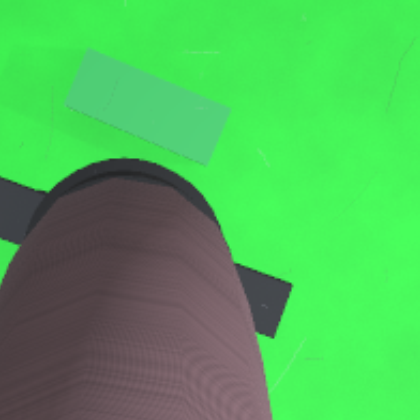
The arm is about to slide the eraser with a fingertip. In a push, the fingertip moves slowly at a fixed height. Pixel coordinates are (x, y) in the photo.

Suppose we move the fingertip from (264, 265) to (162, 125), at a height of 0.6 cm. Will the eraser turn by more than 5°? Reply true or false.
true
